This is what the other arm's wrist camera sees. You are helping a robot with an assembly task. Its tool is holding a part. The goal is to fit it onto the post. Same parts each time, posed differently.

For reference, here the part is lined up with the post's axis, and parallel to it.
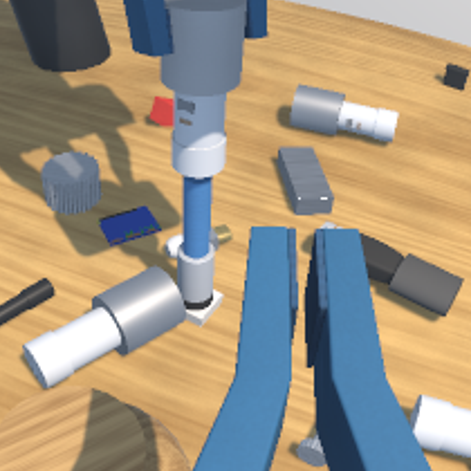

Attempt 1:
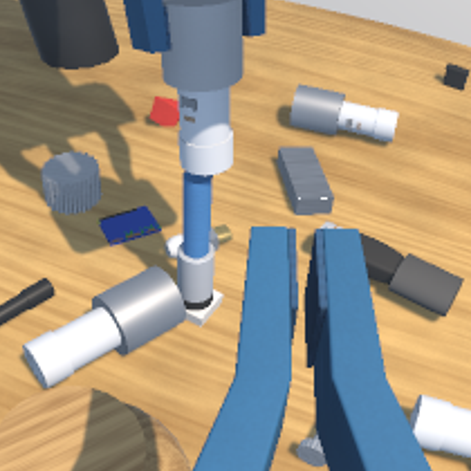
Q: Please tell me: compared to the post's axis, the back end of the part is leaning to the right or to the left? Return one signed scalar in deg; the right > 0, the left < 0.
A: -4

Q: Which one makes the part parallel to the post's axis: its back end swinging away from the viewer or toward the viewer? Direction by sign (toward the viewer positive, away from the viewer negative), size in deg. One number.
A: +2

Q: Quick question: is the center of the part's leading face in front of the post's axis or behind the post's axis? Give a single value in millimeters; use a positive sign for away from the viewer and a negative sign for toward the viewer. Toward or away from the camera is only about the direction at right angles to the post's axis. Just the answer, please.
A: +1

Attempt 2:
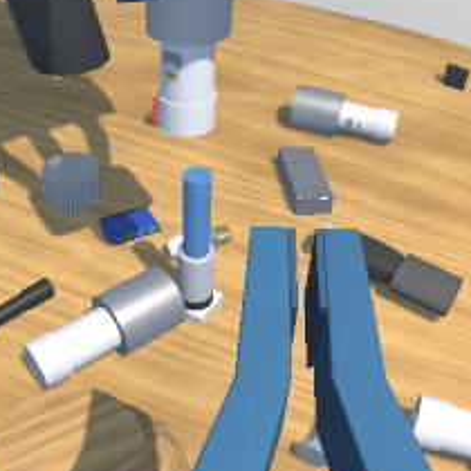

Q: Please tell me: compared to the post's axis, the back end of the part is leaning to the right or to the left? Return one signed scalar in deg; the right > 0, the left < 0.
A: 0

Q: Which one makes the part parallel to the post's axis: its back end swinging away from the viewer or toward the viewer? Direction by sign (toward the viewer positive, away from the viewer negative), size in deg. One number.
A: 0

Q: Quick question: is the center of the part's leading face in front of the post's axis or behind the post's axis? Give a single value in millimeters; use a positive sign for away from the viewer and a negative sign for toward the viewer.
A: -3

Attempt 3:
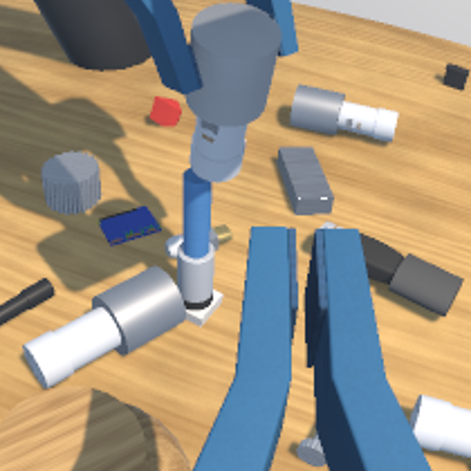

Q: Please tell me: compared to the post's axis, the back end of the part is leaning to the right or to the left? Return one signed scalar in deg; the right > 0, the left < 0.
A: +4

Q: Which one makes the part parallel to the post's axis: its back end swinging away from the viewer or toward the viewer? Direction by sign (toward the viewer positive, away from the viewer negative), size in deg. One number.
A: -17

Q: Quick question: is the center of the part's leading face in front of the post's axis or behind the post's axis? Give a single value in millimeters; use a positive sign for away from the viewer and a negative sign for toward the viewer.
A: +5
